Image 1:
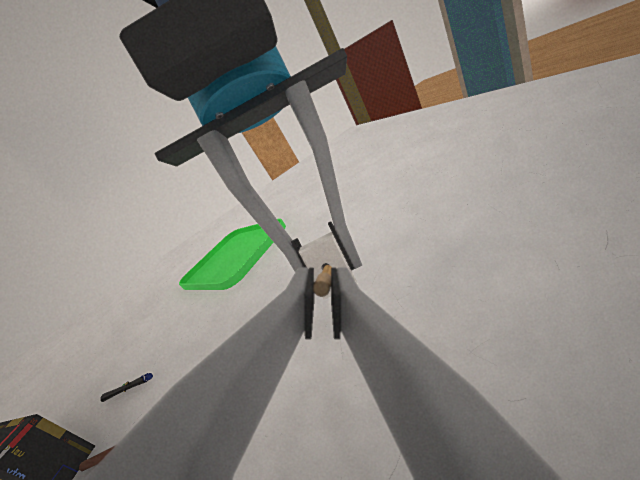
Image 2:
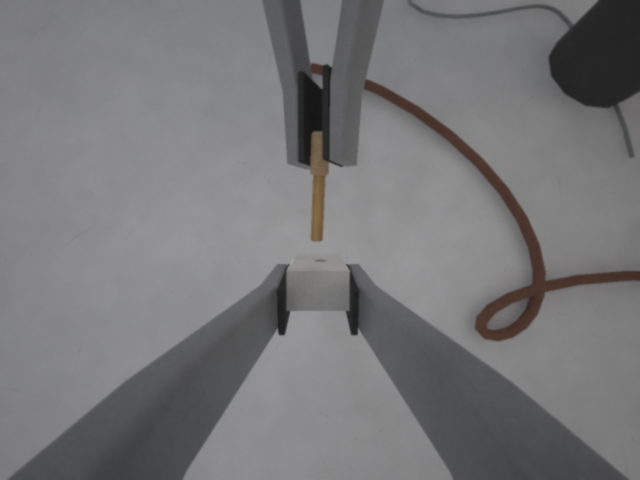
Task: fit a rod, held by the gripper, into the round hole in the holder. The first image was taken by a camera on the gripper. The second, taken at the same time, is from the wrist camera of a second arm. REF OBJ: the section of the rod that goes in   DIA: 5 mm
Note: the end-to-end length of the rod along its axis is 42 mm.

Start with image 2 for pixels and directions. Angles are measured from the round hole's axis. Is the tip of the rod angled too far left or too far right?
Too far left
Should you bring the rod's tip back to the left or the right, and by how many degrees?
The right, 2°
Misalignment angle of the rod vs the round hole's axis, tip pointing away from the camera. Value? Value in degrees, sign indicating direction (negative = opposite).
+6
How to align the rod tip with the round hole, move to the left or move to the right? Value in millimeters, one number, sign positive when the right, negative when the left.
+2
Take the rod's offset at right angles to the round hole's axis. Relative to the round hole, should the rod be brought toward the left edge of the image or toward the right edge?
It should be brought toward the right edge.
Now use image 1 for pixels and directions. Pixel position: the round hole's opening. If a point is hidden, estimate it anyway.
(325, 267)
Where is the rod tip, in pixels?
(328, 269)
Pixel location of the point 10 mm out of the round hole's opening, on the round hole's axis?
(326, 272)
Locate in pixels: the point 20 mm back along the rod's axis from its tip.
(325, 276)
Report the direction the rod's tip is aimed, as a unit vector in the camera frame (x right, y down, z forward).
[0.10, -0.08, 0.99]
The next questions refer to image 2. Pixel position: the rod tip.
(316, 240)
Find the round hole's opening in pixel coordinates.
(320, 260)
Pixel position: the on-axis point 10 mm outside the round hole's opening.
(320, 236)
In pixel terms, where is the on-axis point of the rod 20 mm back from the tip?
(318, 191)
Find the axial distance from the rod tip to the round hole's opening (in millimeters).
8
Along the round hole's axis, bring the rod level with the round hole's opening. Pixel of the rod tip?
(316, 260)
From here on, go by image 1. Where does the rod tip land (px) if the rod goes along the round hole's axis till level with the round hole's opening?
(327, 265)
